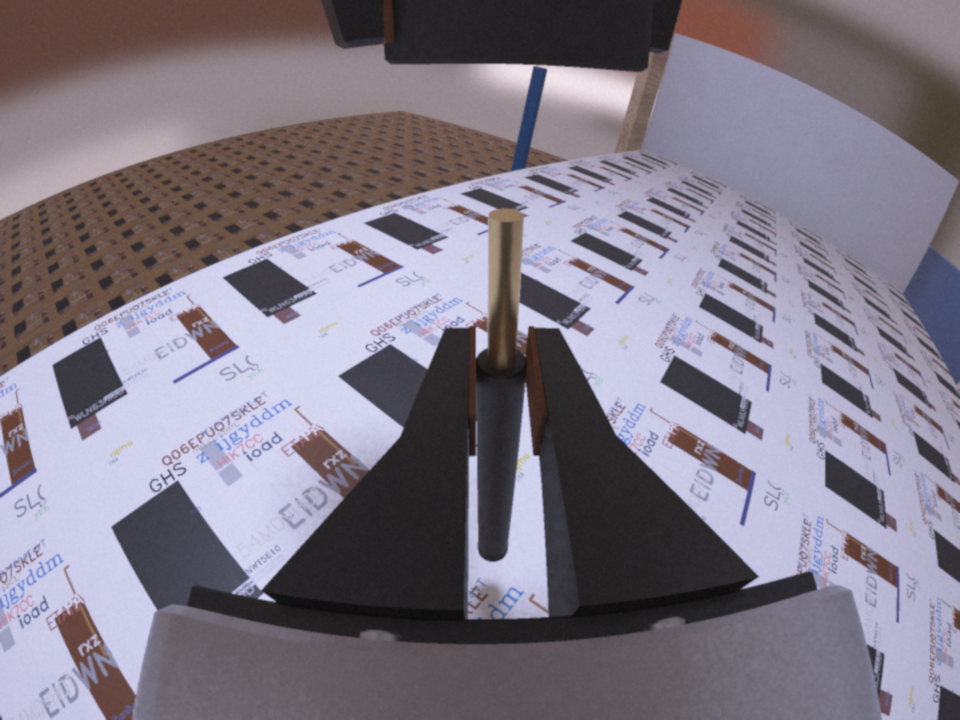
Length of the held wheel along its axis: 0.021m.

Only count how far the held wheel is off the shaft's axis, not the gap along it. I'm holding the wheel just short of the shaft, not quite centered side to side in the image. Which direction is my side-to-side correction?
Leftward.

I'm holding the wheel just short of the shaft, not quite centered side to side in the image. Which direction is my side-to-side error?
Rightward.

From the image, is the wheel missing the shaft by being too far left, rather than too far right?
No

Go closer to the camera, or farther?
Closer.

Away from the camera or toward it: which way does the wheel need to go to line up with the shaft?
toward
